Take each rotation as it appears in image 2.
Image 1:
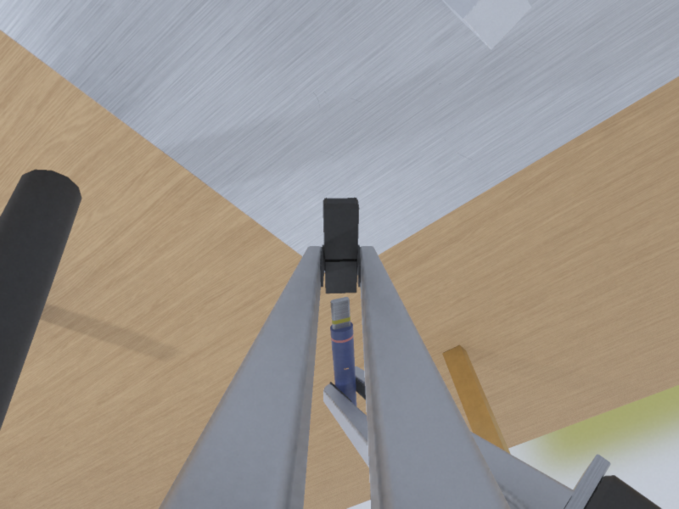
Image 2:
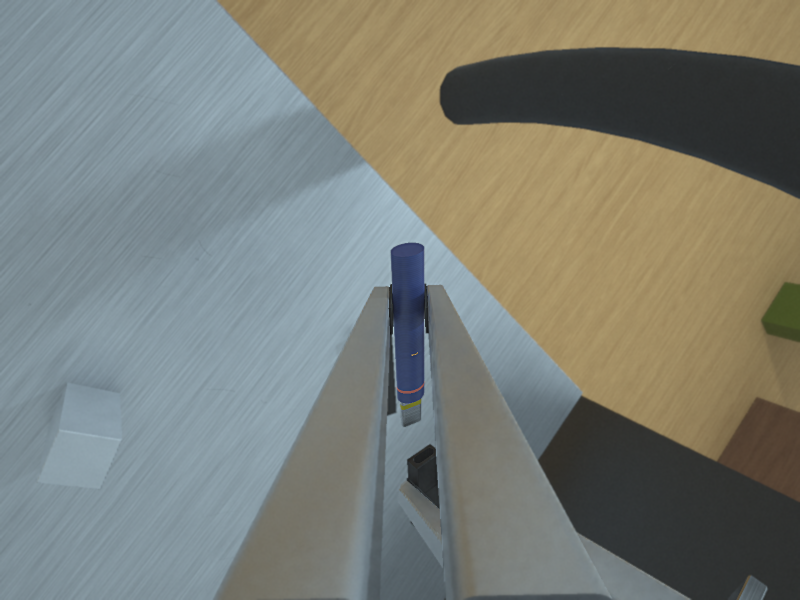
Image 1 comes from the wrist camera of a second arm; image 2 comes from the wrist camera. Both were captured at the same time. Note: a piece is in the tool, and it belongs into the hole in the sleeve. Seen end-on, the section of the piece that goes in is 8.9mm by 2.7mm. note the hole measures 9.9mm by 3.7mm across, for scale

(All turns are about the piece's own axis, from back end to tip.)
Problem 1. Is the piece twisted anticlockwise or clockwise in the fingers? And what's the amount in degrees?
26° anticlockwise
